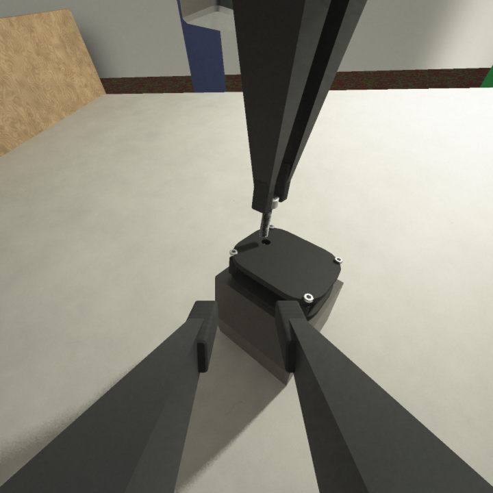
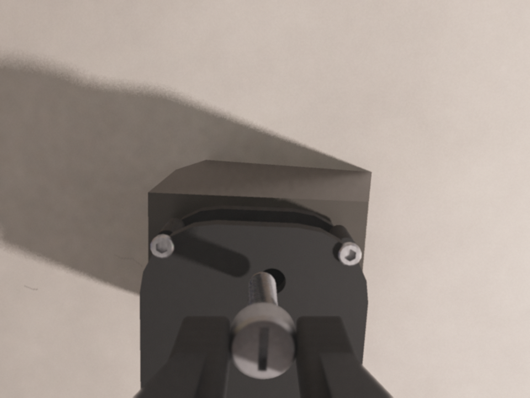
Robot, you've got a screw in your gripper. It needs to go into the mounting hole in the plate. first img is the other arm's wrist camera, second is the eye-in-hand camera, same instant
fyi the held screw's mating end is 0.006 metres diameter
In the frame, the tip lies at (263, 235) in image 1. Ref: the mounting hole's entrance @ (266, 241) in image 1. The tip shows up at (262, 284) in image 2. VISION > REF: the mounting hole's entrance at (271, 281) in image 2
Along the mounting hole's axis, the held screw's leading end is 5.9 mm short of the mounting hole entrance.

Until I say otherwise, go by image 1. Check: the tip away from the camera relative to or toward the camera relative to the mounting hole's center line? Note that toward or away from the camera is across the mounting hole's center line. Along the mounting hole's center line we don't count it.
Toward
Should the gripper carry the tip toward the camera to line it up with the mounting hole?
No
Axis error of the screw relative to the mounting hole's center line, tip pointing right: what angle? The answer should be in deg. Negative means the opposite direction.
-0.1
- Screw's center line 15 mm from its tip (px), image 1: (266, 216)
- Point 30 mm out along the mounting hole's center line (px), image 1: (272, 203)
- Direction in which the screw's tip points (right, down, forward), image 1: [-0.09, 0.79, 0.60]
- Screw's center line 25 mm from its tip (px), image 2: (263, 337)
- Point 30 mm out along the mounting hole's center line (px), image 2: (275, 344)
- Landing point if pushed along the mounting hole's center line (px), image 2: (262, 274)
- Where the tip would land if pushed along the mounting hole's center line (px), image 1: (262, 242)
